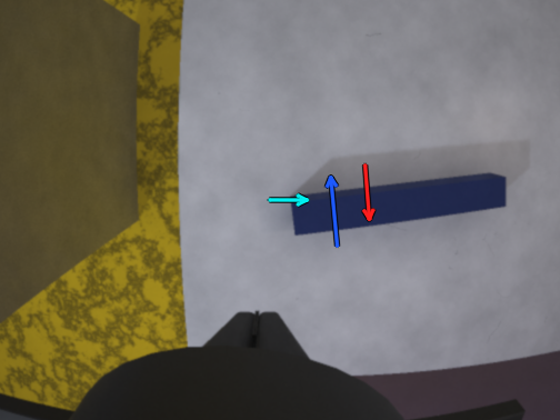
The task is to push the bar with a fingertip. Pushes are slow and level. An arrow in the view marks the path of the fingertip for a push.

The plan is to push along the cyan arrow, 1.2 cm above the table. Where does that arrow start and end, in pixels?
From (269, 199) to (306, 200)

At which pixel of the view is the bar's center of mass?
(403, 201)

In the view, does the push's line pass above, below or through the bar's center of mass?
Through it

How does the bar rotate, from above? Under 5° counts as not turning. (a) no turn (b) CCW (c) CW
a
